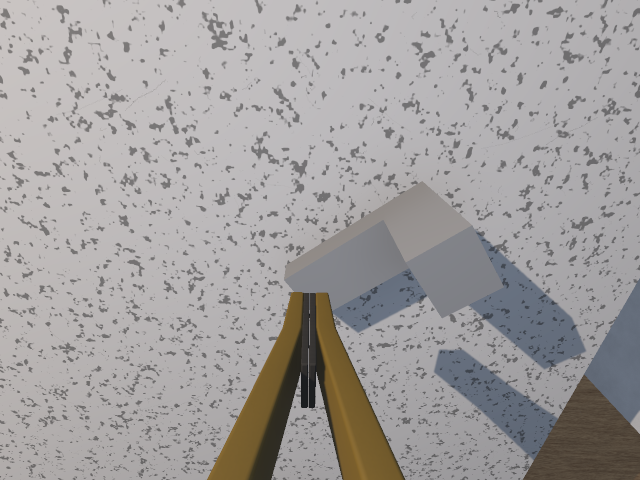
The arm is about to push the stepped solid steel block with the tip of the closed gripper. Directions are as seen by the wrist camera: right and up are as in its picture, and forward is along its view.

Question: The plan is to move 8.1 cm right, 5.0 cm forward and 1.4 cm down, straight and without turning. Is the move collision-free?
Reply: Yes

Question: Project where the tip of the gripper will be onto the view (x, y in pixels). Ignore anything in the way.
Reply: [443, 317]

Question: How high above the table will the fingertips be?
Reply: 2.1 cm

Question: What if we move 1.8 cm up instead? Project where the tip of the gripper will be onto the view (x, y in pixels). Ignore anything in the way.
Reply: [309, 272]
